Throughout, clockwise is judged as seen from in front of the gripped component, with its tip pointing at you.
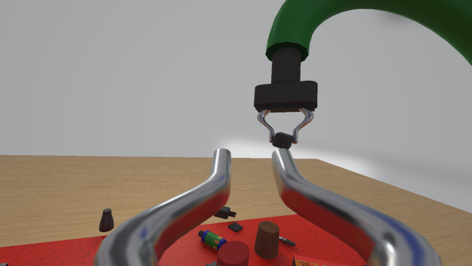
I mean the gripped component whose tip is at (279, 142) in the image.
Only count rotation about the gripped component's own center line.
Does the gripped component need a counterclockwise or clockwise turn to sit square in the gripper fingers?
Counterclockwise
